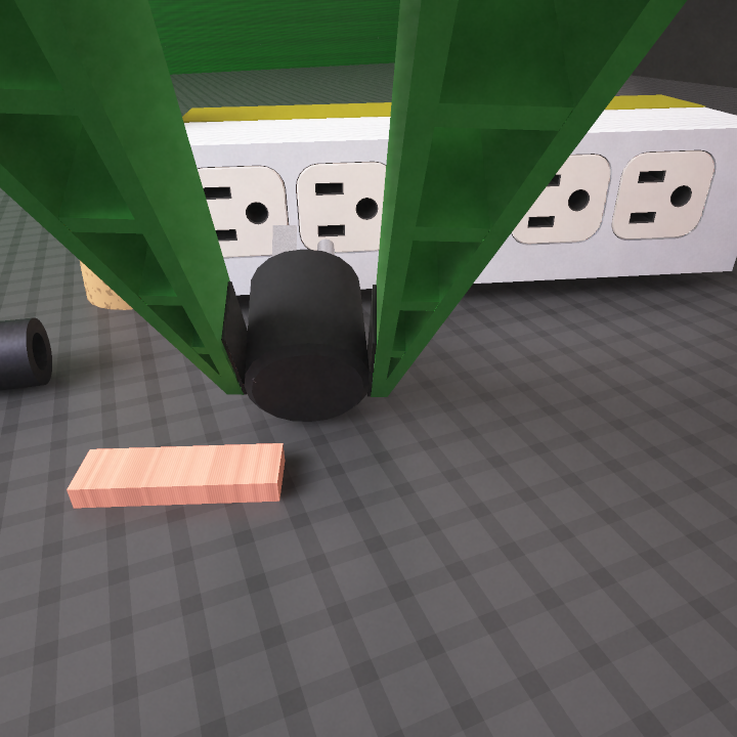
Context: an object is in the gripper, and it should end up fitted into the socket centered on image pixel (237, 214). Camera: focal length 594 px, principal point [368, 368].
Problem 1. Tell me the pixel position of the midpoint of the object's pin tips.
[304, 245]

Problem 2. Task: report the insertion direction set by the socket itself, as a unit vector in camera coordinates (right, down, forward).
[-0.09, -0.52, 0.85]

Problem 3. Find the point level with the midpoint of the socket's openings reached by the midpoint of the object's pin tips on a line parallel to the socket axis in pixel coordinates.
[304, 226]

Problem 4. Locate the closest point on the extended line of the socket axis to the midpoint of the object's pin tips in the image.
[231, 232]

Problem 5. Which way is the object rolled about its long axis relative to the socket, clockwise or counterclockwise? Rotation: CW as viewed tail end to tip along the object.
Clockwise

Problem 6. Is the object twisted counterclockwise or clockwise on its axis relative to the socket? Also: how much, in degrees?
2° clockwise

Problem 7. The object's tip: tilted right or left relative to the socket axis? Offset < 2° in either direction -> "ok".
Left

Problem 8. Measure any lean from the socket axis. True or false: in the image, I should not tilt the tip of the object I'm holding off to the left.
True

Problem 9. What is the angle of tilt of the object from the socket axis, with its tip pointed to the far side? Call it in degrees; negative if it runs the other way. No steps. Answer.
-18

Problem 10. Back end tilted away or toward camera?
away

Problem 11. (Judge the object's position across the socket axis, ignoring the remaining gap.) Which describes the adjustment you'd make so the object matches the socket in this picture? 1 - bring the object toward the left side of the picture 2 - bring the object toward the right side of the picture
1

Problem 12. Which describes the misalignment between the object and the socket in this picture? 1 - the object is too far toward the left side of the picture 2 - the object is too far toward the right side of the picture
2

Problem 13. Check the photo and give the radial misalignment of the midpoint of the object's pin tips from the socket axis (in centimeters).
2.03
